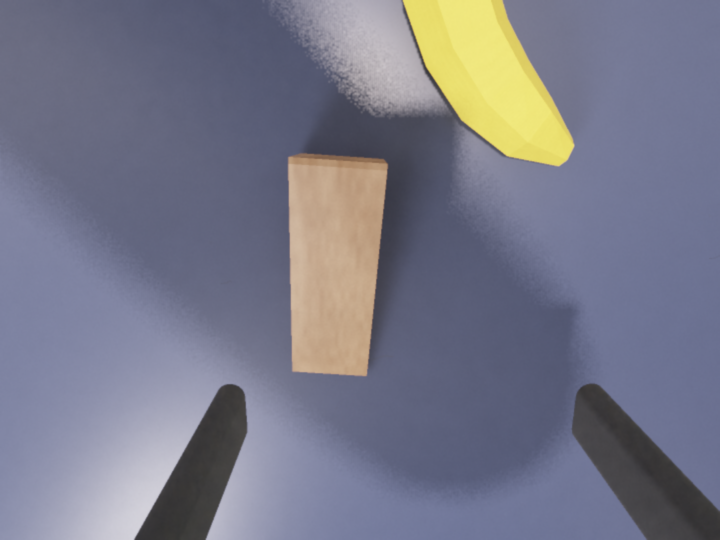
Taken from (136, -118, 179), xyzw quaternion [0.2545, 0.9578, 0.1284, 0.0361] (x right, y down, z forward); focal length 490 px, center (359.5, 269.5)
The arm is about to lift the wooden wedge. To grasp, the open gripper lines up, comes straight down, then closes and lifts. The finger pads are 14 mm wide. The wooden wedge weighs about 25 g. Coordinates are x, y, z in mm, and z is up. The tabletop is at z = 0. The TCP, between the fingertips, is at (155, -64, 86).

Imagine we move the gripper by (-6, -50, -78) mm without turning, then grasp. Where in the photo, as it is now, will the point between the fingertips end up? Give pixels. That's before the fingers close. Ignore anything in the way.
(333, 165)

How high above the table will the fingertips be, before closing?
8 mm

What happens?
It's held firmly, and lifts cleanly.
